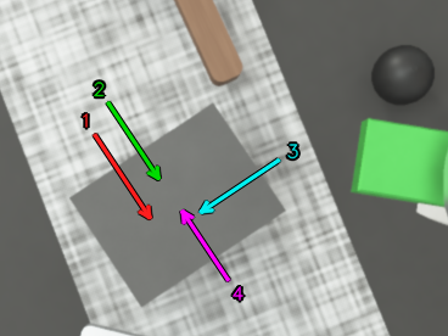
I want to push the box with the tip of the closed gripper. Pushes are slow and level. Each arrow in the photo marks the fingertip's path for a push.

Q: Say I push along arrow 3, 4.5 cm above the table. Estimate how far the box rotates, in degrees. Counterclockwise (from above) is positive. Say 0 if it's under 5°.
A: -13
